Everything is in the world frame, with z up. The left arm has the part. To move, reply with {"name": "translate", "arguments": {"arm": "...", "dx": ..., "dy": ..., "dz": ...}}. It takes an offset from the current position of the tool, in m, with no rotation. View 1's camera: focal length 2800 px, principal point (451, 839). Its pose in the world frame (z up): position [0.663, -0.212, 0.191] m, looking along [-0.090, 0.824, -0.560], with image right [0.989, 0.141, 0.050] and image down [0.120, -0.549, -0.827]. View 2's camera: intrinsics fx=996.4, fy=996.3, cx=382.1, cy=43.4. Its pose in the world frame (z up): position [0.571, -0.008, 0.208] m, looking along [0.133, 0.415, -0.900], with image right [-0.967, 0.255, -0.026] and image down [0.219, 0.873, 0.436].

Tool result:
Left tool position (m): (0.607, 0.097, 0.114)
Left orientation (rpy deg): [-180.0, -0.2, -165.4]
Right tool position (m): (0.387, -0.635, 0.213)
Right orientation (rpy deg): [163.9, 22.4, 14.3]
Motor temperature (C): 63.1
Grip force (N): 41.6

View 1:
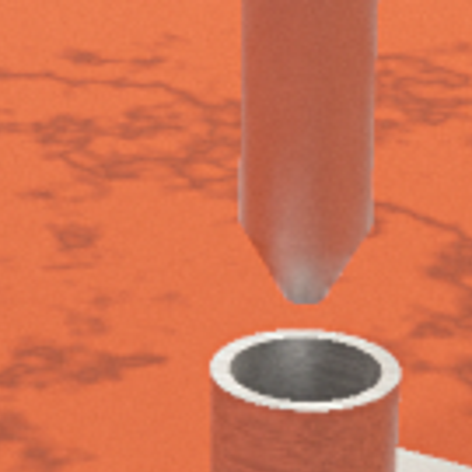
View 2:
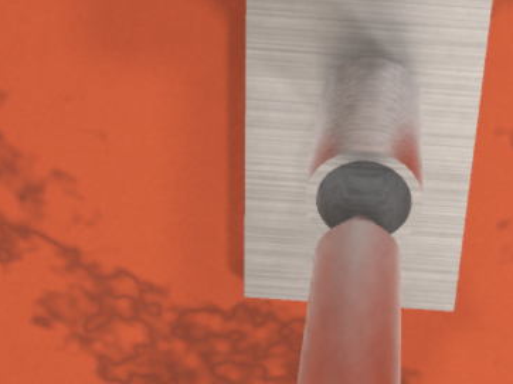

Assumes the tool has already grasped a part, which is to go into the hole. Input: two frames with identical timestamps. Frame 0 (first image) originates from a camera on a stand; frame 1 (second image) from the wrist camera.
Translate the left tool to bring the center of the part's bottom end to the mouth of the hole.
{"name": "translate", "arguments": {"arm": "left", "dx": 0.000, "dy": 0.001, "dz": -0.010}}

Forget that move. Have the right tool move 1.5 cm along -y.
{"name": "translate", "arguments": {"arm": "right", "dx": 0.000, "dy": -0.015, "dz": 0.000}}
